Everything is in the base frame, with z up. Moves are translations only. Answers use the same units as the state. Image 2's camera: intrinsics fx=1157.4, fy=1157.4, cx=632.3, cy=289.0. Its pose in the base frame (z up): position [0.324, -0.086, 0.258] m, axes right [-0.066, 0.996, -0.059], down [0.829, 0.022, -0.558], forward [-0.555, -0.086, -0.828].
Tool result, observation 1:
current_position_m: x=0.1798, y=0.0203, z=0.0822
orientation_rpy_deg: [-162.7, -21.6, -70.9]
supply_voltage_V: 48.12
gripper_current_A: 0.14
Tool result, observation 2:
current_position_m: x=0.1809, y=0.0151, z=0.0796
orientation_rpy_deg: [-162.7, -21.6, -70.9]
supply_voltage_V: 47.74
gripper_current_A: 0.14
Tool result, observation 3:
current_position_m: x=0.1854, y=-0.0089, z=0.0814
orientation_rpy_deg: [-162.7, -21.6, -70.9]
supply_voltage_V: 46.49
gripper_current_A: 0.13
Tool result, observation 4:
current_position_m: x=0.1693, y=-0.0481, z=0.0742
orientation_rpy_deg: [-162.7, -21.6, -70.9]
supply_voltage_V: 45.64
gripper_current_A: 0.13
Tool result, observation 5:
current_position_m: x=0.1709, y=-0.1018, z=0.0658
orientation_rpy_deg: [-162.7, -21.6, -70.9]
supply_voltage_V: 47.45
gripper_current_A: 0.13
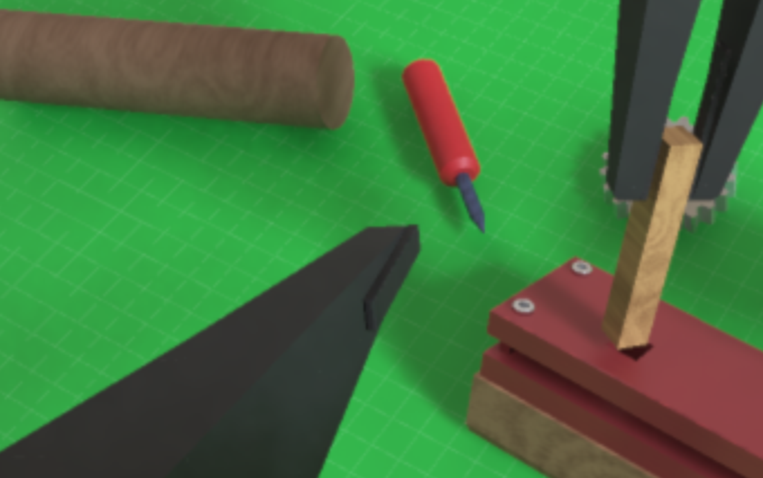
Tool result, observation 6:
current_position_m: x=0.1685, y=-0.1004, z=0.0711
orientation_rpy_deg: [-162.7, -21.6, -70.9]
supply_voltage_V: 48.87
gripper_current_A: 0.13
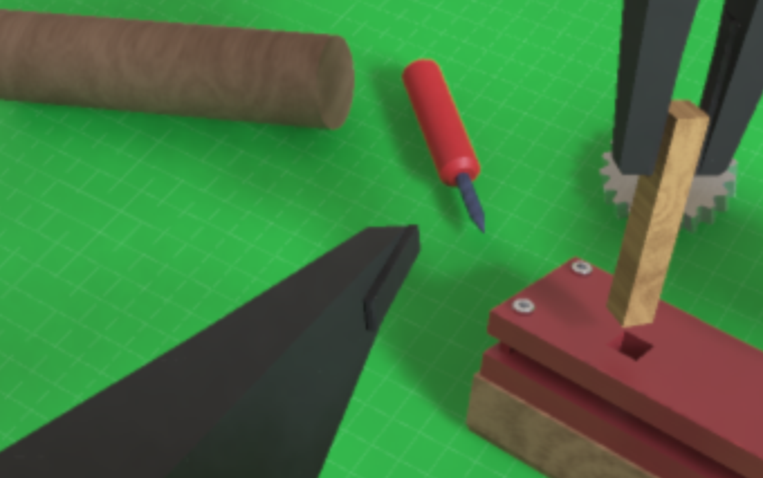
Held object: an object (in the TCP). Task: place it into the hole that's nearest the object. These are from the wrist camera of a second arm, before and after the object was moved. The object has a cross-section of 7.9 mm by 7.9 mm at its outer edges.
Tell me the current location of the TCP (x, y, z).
x=0.1685, y=-0.1004, z=0.0711
